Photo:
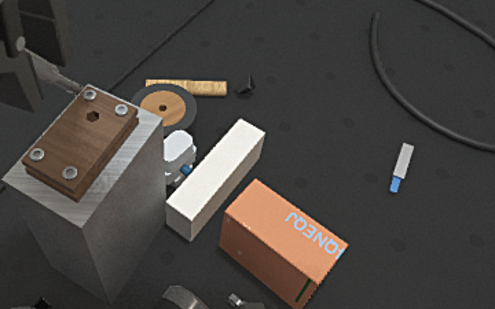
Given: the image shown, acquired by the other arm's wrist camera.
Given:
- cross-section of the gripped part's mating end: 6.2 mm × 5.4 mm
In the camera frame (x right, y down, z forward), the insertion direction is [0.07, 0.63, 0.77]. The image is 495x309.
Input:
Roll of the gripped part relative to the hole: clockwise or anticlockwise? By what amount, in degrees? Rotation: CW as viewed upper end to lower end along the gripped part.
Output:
Unclear from this view: probably between 4 degrees anticlockwise and 36 degrees anticlockwise. I'd look again from closer, or from another side.
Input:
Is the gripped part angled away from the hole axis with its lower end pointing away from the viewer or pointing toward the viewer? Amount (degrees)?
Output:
22 degrees away
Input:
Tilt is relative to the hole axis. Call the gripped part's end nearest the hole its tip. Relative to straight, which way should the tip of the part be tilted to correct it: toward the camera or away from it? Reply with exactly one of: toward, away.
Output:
toward
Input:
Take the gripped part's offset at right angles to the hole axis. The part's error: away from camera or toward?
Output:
Away from the camera.
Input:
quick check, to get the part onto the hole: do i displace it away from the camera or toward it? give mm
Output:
toward the camera, 13.7 mm
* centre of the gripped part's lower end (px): (80, 91)
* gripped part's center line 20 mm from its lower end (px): (61, 81)
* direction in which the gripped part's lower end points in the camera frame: [0.32, 0.20, 0.93]
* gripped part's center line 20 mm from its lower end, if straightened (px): (73, 62)
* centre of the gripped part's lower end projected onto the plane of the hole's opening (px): (81, 96)
